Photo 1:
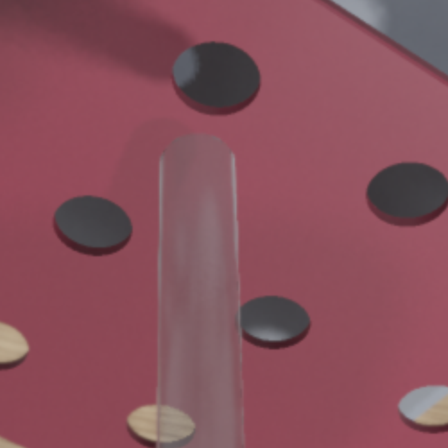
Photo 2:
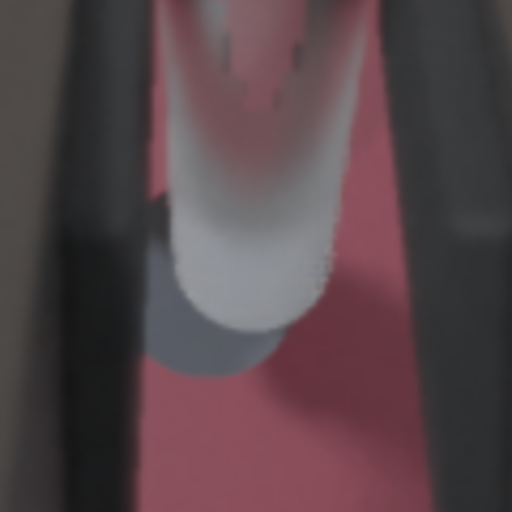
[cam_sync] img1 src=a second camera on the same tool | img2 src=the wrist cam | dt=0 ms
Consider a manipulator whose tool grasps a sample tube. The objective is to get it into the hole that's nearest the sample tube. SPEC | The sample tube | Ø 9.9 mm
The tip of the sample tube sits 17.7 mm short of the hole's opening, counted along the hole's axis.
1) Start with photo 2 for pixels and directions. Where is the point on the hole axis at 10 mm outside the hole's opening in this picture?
(222, 261)

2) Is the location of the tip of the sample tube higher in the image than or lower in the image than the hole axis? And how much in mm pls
lower, 0.2 mm

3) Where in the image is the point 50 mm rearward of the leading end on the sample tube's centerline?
(263, 20)

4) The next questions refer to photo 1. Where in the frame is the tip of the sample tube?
(197, 157)

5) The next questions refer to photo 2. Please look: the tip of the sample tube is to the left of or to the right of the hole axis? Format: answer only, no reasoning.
right

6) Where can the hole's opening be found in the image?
(207, 278)

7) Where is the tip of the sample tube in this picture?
(252, 251)

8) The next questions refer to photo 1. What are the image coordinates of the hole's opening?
(216, 79)

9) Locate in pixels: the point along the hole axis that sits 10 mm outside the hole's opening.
(210, 123)

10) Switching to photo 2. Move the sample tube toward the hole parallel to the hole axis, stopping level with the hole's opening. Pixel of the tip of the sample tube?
(224, 281)

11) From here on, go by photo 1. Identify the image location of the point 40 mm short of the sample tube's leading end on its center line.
(200, 407)

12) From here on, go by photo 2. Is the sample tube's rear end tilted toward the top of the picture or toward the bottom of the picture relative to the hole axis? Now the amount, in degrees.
up, 6.0 degrees

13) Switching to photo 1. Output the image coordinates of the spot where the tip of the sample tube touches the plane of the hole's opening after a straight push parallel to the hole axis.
(208, 77)

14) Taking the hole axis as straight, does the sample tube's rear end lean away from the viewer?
yes
